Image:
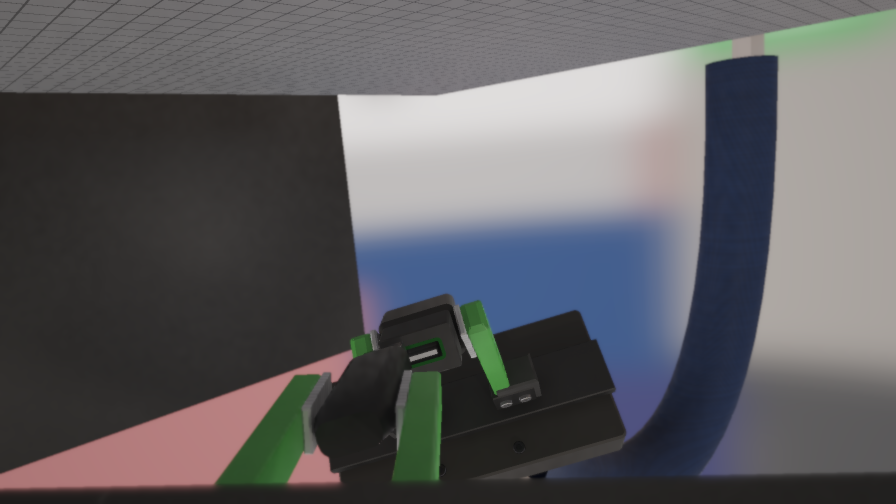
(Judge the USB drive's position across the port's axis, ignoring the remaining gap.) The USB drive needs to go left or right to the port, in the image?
Right
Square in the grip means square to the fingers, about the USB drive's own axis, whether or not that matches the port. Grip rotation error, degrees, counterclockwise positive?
+17°
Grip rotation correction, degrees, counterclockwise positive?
-17°
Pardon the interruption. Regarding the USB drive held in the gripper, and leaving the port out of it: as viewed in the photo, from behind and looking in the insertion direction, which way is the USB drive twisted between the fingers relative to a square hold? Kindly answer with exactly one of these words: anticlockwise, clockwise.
anticlockwise
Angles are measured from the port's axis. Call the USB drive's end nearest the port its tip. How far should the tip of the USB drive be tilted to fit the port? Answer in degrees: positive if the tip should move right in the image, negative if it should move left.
-2°
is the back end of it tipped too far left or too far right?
left
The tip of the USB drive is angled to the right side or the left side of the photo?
It is angled to the right side.
